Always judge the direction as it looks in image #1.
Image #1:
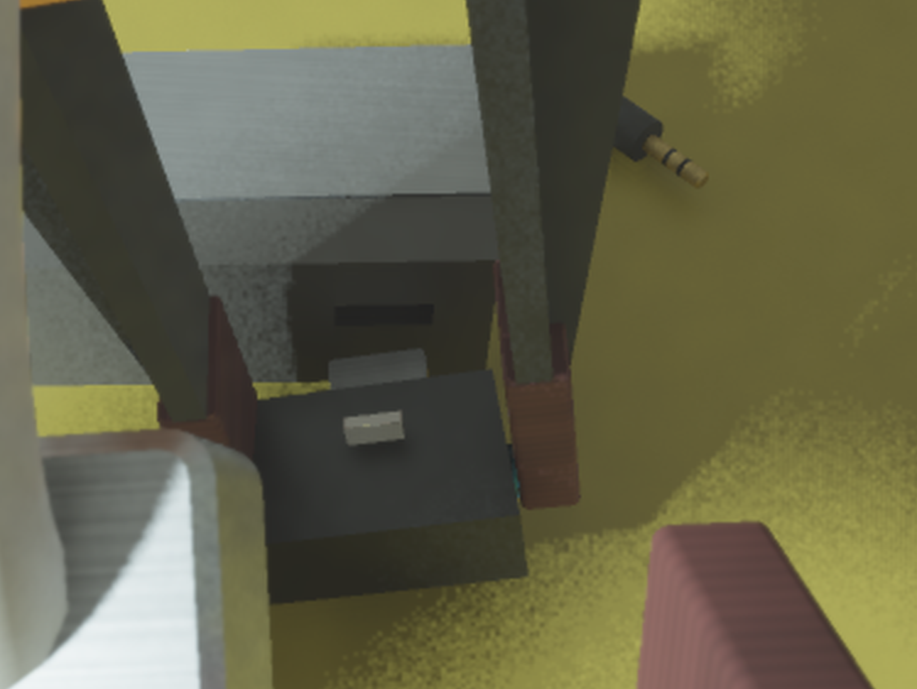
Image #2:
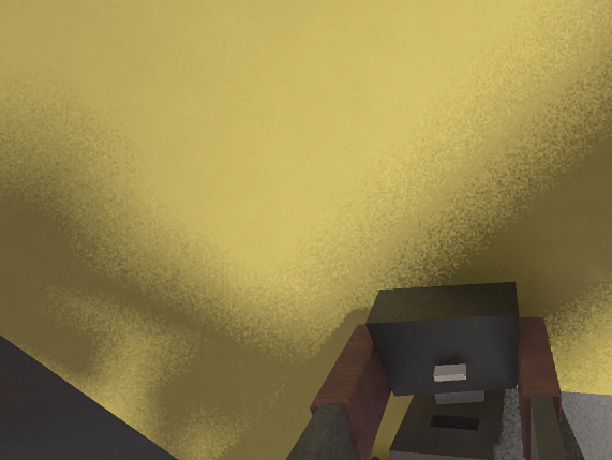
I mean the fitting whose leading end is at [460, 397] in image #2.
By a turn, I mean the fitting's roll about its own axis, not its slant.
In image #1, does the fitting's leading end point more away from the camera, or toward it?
away
